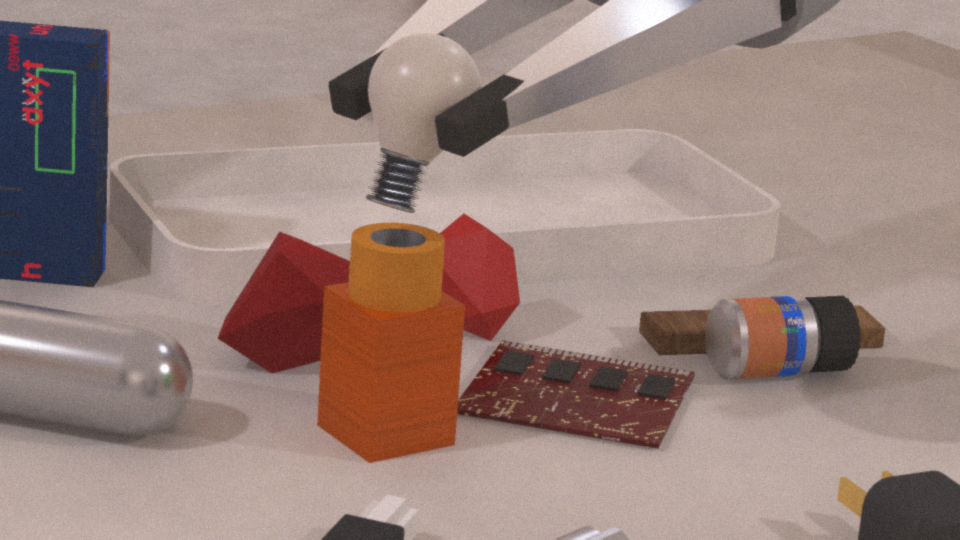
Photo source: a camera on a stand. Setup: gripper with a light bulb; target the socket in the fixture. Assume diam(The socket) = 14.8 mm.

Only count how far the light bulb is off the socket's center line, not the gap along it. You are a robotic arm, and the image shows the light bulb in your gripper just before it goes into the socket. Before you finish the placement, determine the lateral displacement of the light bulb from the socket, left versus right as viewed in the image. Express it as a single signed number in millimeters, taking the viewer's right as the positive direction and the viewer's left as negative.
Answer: -2.7 mm
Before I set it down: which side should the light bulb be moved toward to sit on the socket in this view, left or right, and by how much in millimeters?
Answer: Right, 2.7 millimeters
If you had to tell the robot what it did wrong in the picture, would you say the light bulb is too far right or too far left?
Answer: I'd say it's too far left.
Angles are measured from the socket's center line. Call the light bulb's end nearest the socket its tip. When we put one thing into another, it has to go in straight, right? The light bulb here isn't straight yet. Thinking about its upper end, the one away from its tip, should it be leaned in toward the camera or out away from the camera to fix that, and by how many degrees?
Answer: In toward the camera, 16 degrees.
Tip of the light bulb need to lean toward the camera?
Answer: No
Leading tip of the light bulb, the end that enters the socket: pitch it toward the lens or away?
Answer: Away
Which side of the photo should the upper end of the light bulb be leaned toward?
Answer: The left.
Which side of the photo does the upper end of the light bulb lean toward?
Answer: The right.
